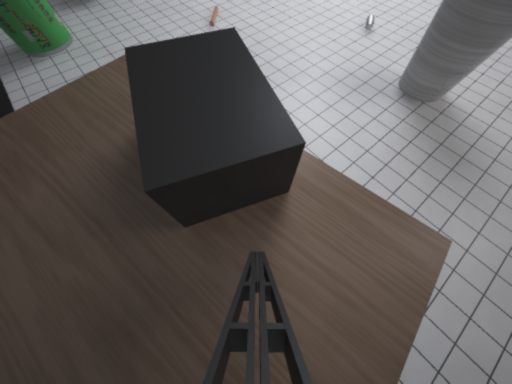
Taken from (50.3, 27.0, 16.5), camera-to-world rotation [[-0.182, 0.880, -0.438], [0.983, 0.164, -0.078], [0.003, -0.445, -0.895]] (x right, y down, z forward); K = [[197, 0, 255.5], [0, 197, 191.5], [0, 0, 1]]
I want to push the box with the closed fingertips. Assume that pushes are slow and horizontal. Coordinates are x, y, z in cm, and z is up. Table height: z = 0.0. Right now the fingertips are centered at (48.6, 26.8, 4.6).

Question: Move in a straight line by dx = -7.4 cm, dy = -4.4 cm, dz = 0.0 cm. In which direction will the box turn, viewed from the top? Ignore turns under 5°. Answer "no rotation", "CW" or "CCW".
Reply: no rotation

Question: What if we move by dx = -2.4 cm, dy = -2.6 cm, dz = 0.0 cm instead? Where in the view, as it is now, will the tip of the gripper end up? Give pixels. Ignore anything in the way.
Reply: (224, 210)

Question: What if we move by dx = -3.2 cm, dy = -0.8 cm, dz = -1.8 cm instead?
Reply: (254, 213)
